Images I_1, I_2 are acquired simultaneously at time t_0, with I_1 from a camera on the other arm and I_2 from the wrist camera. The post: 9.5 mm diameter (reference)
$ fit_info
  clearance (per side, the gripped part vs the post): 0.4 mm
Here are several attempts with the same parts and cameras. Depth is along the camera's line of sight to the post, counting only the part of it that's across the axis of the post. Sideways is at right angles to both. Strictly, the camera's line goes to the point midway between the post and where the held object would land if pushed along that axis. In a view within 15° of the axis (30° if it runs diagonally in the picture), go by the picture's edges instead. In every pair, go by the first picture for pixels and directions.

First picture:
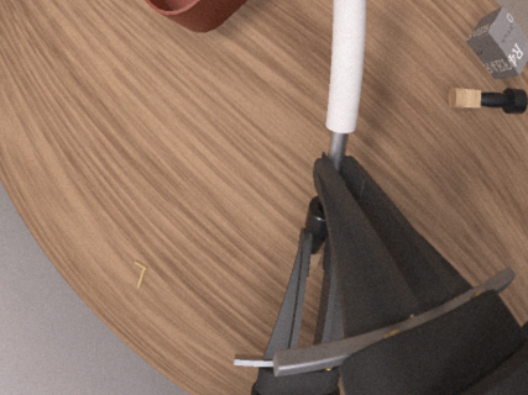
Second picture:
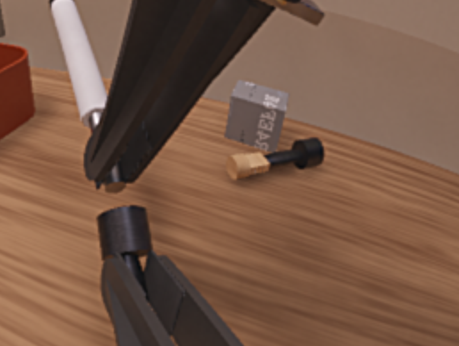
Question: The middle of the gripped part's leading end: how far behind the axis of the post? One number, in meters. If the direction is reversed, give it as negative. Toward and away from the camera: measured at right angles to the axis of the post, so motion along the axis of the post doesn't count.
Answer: 0.000

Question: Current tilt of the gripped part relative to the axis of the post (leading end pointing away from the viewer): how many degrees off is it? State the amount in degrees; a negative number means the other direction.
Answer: -11
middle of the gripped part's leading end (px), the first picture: (326, 206)
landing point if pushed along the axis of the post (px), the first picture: (330, 189)

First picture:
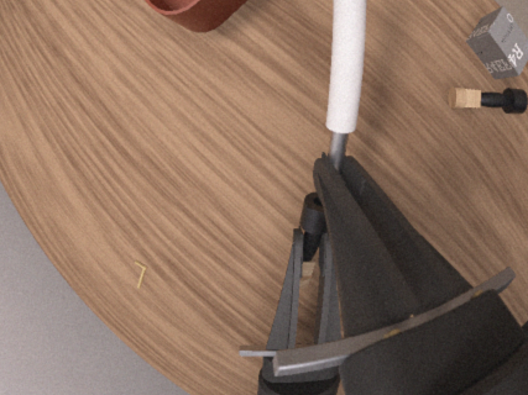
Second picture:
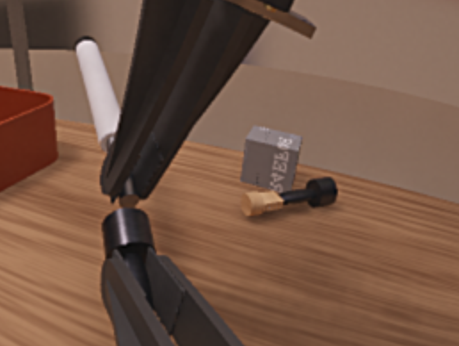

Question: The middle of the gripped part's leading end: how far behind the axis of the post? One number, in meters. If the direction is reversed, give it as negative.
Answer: 0.001

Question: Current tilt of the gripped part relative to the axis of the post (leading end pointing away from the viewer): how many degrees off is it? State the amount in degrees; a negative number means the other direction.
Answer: 2
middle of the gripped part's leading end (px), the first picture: (321, 201)
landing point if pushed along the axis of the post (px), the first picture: (324, 187)

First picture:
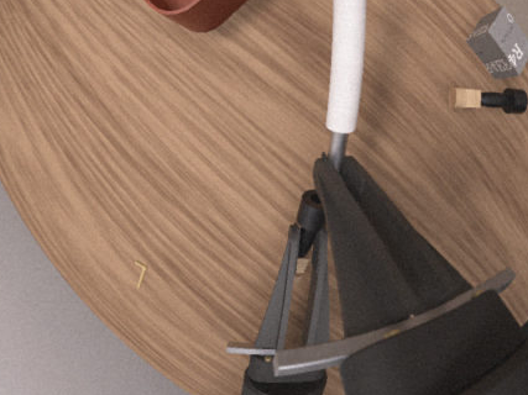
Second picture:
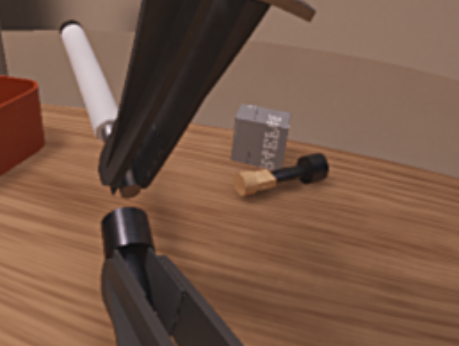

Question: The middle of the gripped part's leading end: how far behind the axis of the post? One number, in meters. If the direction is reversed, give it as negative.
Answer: 0.005

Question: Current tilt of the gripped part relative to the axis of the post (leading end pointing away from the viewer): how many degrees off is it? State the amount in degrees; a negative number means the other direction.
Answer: 3
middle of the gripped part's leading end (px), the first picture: (318, 198)
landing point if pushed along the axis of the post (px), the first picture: (321, 183)
